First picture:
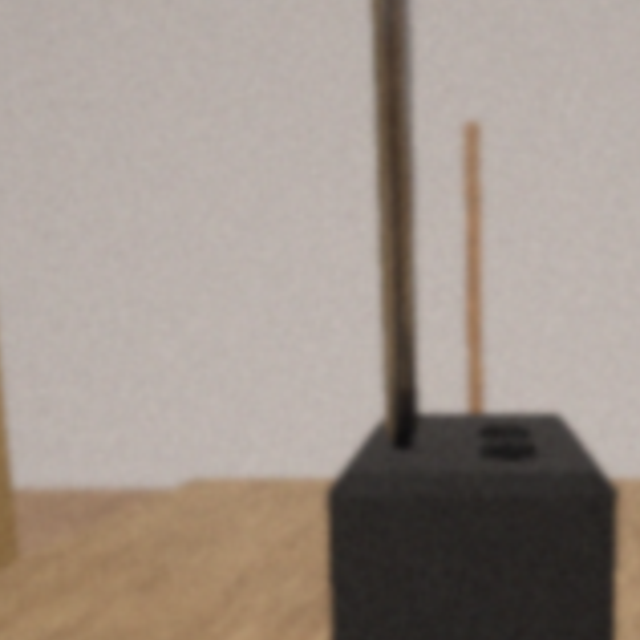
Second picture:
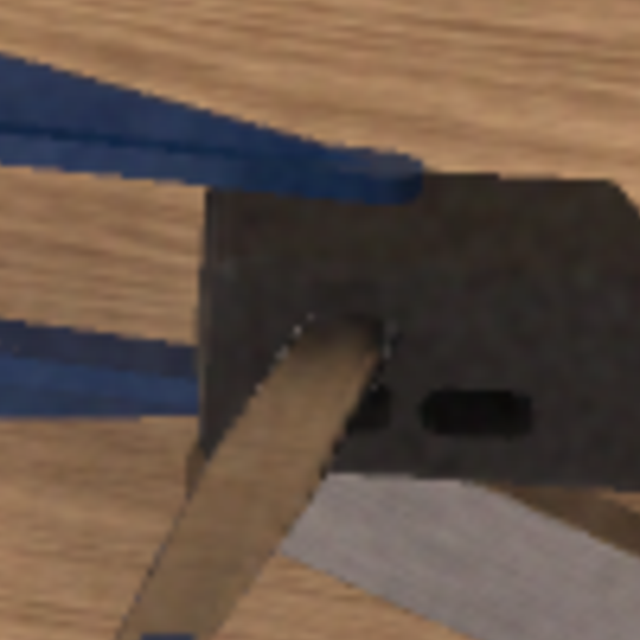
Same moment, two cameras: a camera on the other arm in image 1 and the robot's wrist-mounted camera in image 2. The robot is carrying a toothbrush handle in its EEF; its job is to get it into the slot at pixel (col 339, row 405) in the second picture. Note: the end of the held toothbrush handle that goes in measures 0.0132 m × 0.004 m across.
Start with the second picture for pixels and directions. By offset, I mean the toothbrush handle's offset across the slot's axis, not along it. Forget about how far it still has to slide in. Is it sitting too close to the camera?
Yes
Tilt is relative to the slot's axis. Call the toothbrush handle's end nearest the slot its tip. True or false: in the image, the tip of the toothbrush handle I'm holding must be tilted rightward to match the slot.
False
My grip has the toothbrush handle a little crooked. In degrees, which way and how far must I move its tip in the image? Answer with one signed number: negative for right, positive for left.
16°
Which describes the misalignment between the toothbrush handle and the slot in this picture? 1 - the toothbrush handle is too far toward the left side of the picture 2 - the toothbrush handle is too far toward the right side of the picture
2
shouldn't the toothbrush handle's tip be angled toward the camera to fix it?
yes
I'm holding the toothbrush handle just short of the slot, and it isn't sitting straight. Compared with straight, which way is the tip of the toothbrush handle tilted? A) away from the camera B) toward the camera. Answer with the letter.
A
